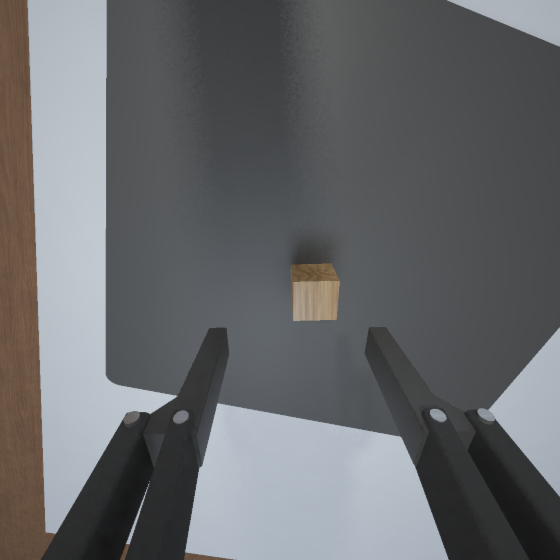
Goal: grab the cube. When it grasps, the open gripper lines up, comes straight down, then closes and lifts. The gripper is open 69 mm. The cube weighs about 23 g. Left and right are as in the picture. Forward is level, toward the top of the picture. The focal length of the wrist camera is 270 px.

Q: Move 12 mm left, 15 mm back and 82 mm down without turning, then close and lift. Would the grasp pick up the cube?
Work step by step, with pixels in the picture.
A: Open fingertips: (230, 291) and (317, 291)
Their height above the table: 20 mm
Way in: a finger hits the cube at (321, 290).
Answer: No

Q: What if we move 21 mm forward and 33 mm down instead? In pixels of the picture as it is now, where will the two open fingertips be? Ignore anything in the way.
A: (234, 275) and (354, 275)

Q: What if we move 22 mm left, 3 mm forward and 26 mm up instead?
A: (163, 376) and (333, 375)
